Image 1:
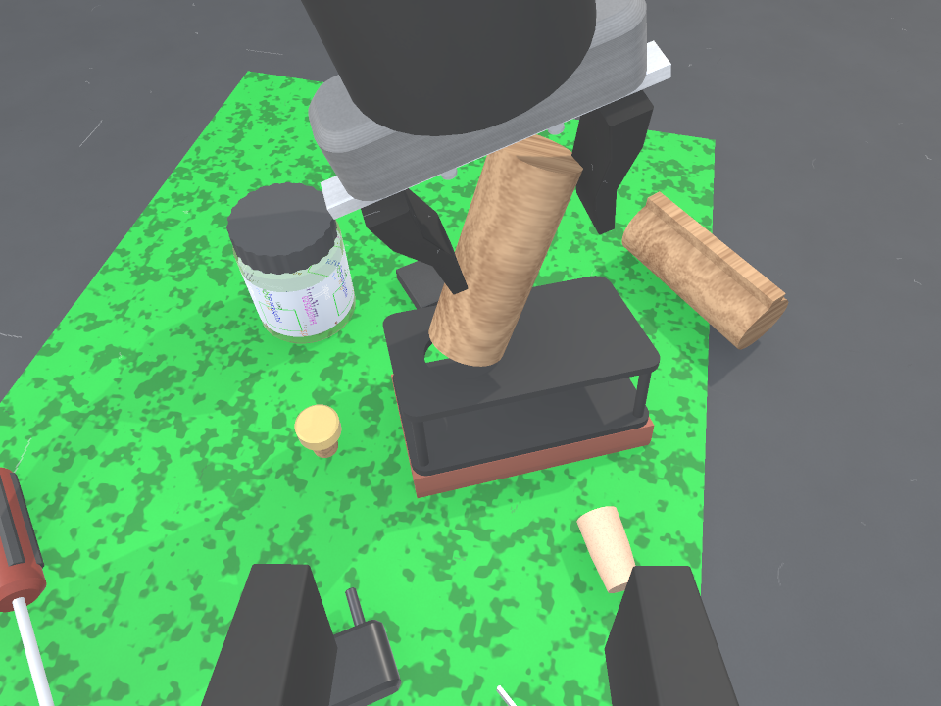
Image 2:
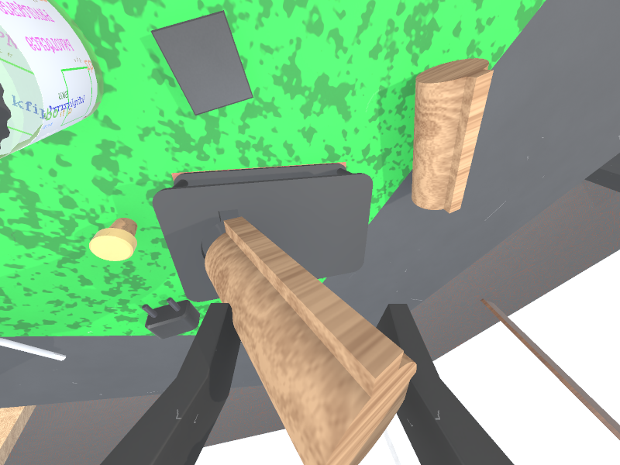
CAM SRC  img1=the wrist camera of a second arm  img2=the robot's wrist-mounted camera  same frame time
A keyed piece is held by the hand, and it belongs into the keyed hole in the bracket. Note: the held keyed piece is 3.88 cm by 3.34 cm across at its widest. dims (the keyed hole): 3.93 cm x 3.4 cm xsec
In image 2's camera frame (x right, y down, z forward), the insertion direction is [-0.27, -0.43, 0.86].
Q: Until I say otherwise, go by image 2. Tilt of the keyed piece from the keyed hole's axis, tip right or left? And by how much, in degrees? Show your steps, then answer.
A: Tip at (239, 257)
50 mm back along its center line: (290, 320)
If it were straight, that would be at (238, 341)
The difference has a component of 52.5 px right
At about 3.03 px/mm, that's 52.5 / 3.03 = 17.3 mm
Its back end leans asin(17.3 / 50) = 20° that way, so its tip points left
So: left, 20°
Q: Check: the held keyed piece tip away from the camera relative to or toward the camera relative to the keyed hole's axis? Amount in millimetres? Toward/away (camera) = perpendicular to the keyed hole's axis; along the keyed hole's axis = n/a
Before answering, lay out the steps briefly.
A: Image 2: tip at (239, 257), keyed hole at (235, 248)
Image 1: tip at (466, 340), keyed hole at (462, 351)
Let g be the gap along the axis, d the offset away from image 2's camera, and s the offset to the right in image 2
s ≈ 2.2 mm
In image 2 it looks 4.7 mm out along the axis: 0.5 g + 0.87 d - 0.02 s = 4.7
In image 1 it looks 4.6 mm out along the axis: 0.74 g - 0.68 d - 0.01 s = 4.6
Solving: g = 7.4 mm, d = 1.2 mm
So: away, 1.2 mm
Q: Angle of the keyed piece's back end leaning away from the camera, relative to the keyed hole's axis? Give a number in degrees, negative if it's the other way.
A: -4
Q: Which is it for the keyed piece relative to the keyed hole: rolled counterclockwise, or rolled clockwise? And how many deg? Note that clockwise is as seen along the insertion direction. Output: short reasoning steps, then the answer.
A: Across its tip, its midline runs from (205, 269) to (268, 248)
Matched to the keyed hole, that would run from (206, 269) to (268, 247)
So it's rolled about 1° clockwise
So: clockwise, 1°
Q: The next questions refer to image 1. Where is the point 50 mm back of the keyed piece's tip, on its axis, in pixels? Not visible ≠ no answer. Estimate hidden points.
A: (504, 240)
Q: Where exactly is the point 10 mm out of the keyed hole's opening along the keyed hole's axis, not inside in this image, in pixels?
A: (461, 334)
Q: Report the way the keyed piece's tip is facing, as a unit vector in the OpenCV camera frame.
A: [-0.30, 0.76, 0.58]
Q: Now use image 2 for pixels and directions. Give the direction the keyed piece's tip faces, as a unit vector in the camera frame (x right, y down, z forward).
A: [-0.59, -0.36, 0.72]
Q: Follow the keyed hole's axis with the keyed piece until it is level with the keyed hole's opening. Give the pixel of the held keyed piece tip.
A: (239, 250)
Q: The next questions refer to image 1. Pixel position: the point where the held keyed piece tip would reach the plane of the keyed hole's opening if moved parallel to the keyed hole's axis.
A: (467, 352)
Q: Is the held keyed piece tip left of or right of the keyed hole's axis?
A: right
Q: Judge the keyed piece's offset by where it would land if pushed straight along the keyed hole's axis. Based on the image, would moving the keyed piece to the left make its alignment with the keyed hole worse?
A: No
